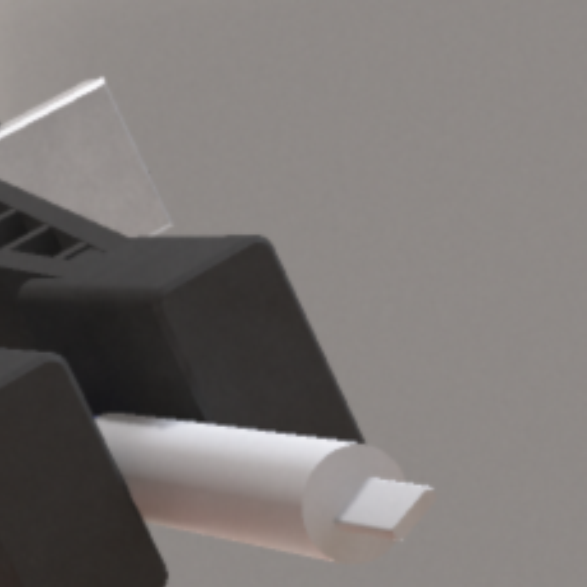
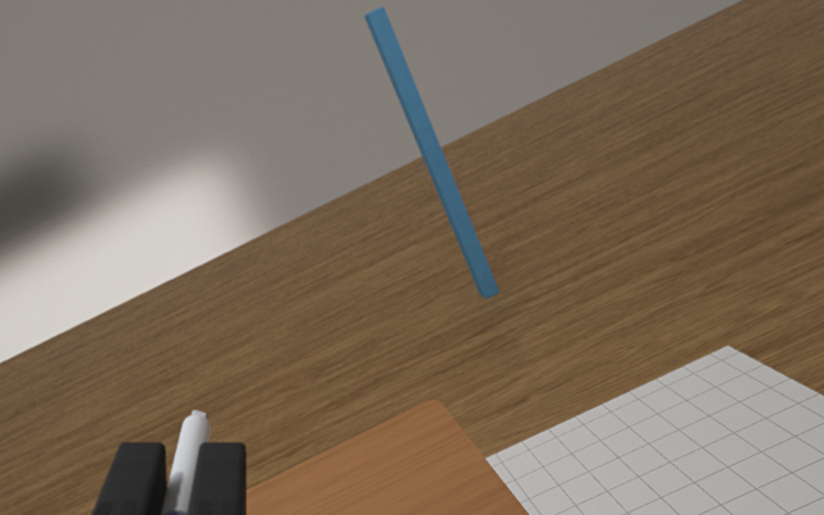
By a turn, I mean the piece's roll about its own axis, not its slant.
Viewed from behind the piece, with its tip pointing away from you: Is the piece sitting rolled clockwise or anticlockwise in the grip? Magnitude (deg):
clockwise, 17.6°
